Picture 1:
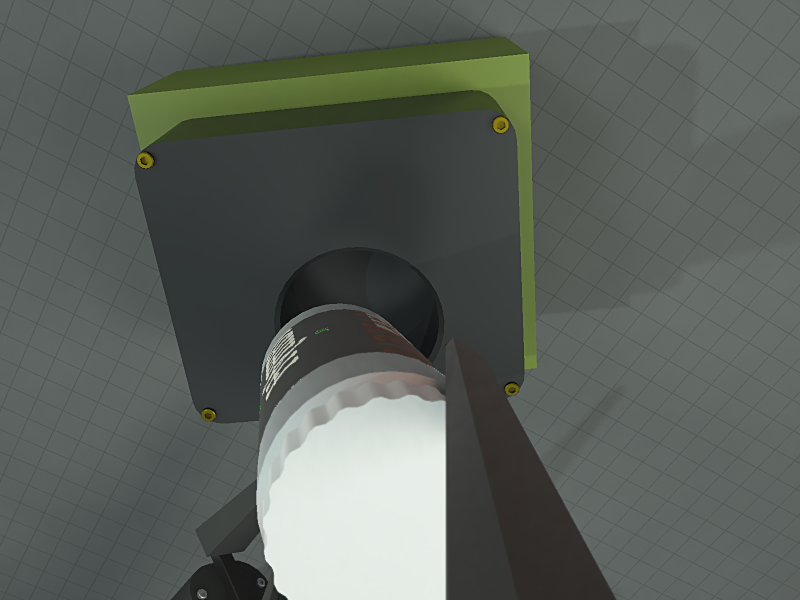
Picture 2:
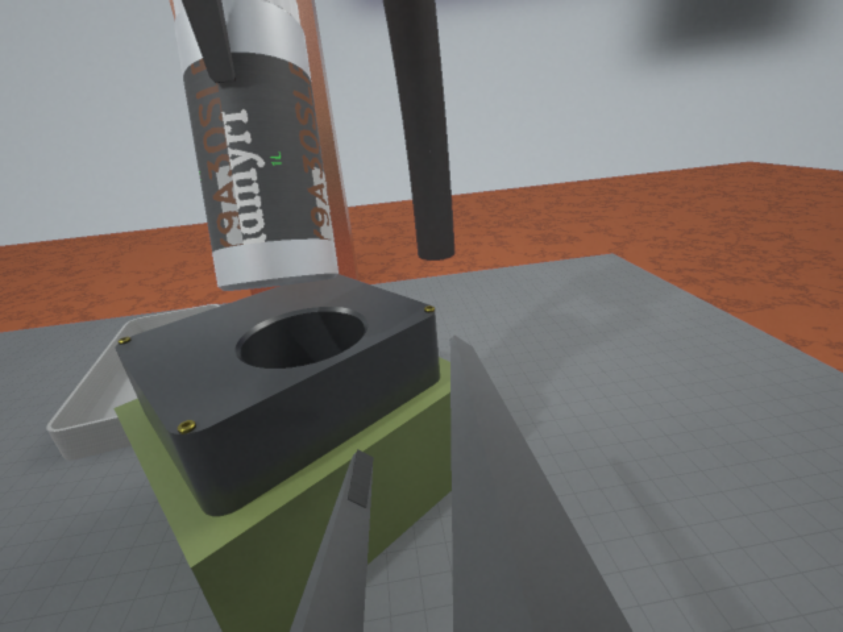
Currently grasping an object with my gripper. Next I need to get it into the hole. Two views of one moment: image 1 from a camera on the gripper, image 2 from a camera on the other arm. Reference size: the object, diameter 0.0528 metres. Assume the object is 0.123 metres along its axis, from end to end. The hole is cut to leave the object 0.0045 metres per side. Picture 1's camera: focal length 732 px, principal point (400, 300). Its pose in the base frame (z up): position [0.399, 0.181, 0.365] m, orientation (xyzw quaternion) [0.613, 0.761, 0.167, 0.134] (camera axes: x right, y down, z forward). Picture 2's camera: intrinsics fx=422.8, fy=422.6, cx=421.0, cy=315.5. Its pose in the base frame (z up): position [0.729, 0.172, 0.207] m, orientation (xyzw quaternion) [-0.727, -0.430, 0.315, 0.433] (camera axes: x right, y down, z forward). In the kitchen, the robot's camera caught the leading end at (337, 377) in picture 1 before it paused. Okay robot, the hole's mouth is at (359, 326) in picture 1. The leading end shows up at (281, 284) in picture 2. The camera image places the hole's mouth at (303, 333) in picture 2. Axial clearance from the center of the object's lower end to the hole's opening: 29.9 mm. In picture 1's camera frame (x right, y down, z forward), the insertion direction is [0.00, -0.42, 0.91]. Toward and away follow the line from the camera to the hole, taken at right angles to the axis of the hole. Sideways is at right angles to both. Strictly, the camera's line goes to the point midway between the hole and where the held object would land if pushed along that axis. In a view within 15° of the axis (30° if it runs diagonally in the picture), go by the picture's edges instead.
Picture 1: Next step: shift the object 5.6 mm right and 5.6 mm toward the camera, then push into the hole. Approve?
Not yet. Swing the object's back end 8° left and 19° away from the camera, pivoting on its leading end. Then make that move, and guide it straight in.
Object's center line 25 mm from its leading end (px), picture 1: (344, 394)
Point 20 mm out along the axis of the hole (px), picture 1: (356, 351)
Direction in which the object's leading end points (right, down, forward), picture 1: [-0.18, -0.12, 0.98]
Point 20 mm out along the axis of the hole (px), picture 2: (295, 297)
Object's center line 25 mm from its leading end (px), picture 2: (273, 229)
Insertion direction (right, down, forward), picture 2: [0.09, 0.90, 0.43]
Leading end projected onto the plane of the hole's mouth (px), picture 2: (295, 341)
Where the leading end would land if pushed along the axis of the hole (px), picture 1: (343, 337)
